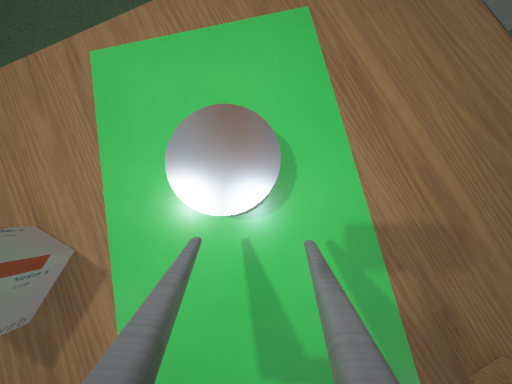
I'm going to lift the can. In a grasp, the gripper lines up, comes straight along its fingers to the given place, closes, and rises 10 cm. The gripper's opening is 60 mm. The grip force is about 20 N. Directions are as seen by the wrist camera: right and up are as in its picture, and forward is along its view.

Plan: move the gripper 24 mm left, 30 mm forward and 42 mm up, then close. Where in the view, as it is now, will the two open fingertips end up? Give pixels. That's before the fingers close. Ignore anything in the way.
[180, 173] and [261, 174]

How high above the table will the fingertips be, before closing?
31 mm

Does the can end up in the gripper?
No

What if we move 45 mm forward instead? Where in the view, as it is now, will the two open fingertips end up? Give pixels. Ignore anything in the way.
[217, 226] and [290, 228]

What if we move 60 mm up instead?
[201, 137] and [304, 139]

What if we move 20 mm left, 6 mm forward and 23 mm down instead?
[172, 274] and [269, 277]

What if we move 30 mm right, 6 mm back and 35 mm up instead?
[253, 179] and [362, 181]
